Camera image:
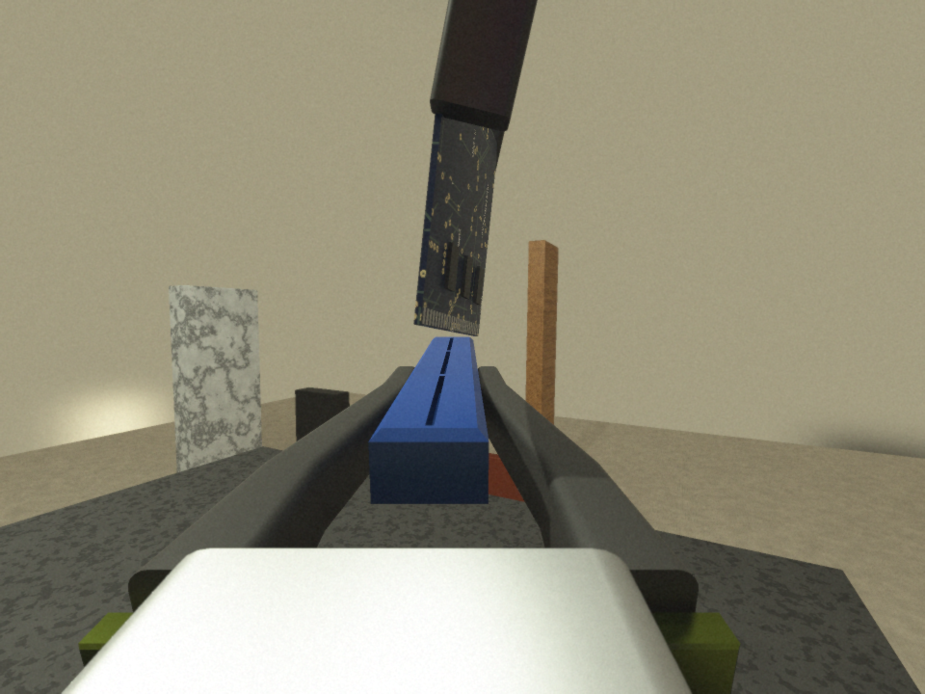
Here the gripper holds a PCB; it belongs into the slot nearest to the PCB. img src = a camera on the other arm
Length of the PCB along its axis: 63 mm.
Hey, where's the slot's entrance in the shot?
[437, 395]
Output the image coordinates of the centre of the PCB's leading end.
[452, 331]
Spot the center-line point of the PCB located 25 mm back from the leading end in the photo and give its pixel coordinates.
[462, 240]
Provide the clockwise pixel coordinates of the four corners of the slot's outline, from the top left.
[439, 376], [445, 376], [434, 425], [425, 425]
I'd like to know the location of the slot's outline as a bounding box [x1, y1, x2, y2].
[425, 376, 445, 425]
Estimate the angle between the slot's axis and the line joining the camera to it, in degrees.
75.6
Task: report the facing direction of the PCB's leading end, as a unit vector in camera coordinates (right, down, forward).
[-0.10, 0.99, 0.01]
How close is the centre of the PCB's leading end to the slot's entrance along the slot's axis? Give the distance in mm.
17 mm
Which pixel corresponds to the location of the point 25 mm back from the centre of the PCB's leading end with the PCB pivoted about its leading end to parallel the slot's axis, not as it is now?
[452, 237]
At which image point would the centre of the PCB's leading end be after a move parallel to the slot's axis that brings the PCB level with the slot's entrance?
[453, 394]
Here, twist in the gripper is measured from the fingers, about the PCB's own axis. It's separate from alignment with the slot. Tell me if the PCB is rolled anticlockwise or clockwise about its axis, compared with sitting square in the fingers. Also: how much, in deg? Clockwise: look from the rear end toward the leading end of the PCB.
16.5 deg clockwise
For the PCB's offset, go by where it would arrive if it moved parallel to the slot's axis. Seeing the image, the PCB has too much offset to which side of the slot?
The right
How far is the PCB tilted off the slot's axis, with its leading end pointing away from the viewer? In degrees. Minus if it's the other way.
-7.5
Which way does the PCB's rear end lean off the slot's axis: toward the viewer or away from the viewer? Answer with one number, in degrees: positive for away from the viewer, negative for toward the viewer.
7.5
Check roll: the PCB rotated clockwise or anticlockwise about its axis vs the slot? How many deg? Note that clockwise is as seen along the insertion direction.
16.1 deg clockwise
